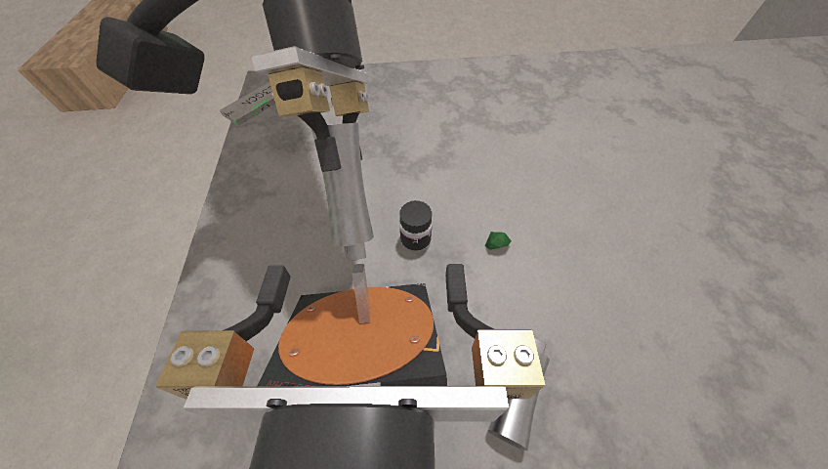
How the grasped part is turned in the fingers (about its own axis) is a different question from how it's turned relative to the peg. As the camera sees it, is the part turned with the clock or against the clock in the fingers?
against
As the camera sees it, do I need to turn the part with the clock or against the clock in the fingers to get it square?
with
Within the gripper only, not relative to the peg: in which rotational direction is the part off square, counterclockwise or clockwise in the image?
Counterclockwise
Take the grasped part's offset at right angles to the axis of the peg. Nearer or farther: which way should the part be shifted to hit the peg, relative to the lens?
Farther
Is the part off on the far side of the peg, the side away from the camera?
No
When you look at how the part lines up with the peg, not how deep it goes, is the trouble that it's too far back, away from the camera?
No
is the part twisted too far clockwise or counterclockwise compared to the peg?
counterclockwise
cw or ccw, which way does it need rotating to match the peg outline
cw
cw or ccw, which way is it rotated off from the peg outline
ccw
